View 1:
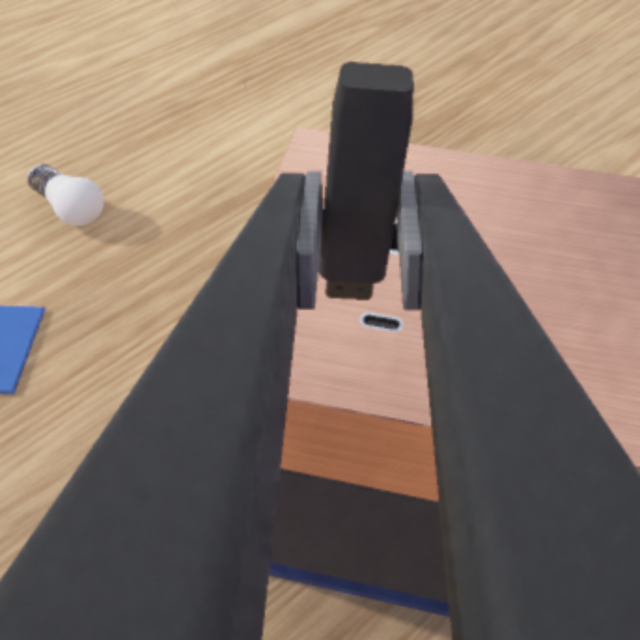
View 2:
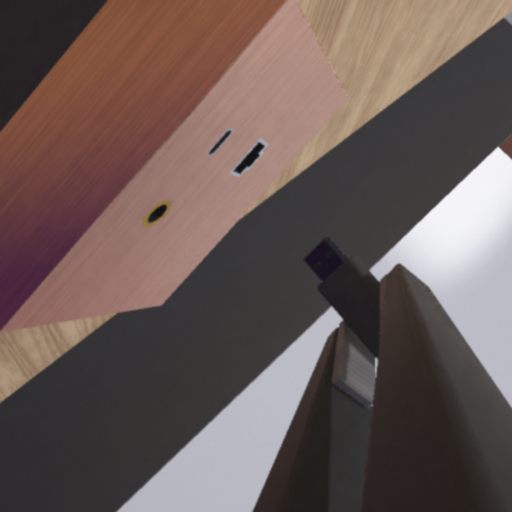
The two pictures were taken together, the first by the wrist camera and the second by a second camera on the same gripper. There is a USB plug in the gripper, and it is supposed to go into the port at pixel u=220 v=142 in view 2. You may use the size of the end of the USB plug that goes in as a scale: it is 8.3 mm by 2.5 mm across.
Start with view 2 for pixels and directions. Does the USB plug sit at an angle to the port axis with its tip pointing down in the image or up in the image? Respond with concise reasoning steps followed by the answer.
Tip at (315, 247)
20 mm back along its center line: (373, 315)
If it were straight, that would be at (379, 309)
The difference has a component of 7.7 px down in the image
At about 4.46 px/mm, that's 7.7 / 4.46 = 1.7 mm
Its tail end leans asin(1.7 / 20) = 5° that way, so its tip points up in the image
Answer: Up

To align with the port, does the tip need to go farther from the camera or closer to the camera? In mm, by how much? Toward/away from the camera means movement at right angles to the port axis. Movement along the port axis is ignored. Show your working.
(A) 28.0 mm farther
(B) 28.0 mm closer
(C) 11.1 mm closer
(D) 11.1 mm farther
View 2: tip at (315, 247), port at (220, 142)
View 1: tip at (348, 294), port at (381, 322)
Let g be the gap along the axis, d the offset away from view 2's camera, and s the offset downward in view 2
s ≈ 2.1 mm
In view 2 it looks 29.7 mm out along the axis: 0.93 g + 0.37 d = 29.7
In view 1 it looks 4.5 mm out along the axis: 0.61 g + 0.76 d - 0.23 s = 4.5
Solving: g = 43.1 mm, d = -28.0 mm
Answer: A

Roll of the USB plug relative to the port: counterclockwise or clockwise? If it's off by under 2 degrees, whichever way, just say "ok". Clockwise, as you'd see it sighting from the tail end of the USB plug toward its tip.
Counterclockwise
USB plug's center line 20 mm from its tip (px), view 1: (358, 215)
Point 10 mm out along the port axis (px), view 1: (382, 294)
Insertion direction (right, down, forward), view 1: [0.00, 0.71, 0.70]
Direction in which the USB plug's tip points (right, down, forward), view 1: [-0.09, 0.70, 0.71]
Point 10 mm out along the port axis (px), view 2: (246, 168)
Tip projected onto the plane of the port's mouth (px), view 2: (180, 114)
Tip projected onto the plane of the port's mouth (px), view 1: (349, 425)

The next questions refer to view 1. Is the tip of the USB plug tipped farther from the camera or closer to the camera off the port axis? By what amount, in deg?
1 degree farther
